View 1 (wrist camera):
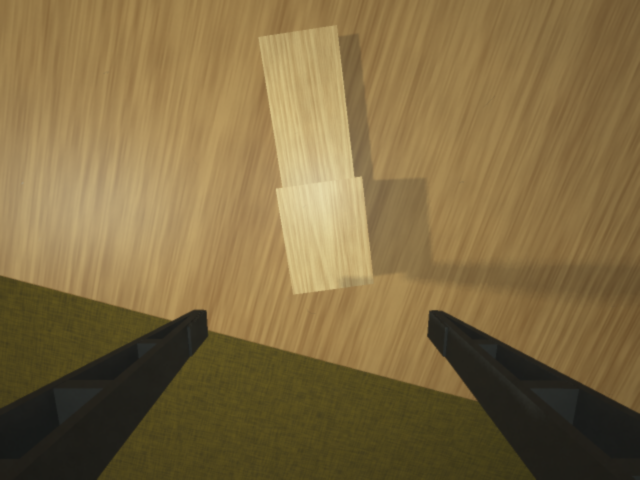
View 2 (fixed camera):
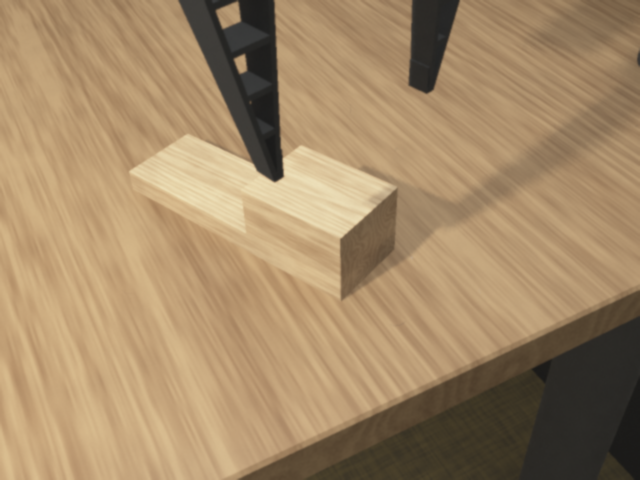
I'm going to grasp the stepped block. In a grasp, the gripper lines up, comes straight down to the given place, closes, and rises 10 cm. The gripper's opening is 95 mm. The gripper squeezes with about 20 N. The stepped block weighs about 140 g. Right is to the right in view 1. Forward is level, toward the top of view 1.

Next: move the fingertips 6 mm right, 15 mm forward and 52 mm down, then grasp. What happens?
The fingers miss it, and close on air.

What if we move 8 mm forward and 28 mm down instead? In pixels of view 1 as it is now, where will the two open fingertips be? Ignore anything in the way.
(228, 284) and (407, 284)

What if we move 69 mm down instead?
(249, 275) and (386, 276)
